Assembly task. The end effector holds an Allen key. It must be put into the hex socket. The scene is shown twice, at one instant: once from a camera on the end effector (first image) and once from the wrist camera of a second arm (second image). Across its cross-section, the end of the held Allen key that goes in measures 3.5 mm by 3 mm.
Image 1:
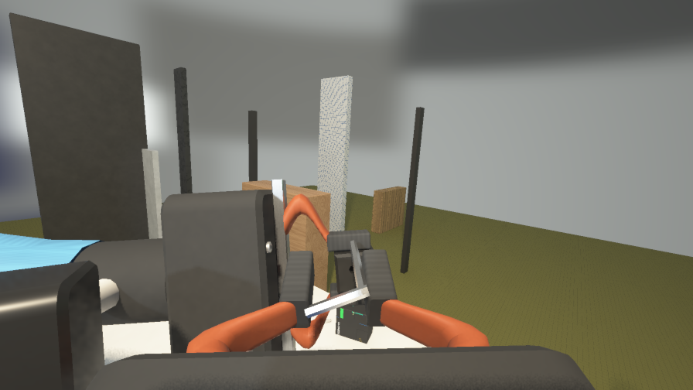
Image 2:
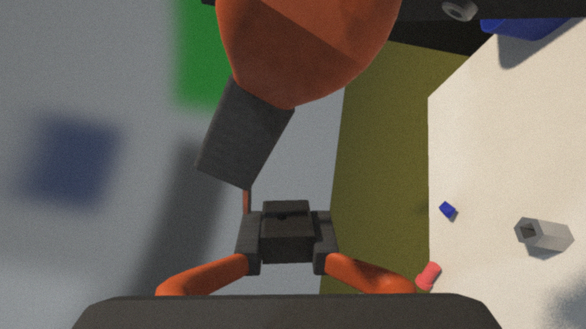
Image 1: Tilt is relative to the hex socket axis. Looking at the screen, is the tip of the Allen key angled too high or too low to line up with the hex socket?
Too high
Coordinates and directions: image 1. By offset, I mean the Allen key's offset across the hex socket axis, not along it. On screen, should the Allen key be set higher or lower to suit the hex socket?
lower
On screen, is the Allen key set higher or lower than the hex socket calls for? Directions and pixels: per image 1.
higher
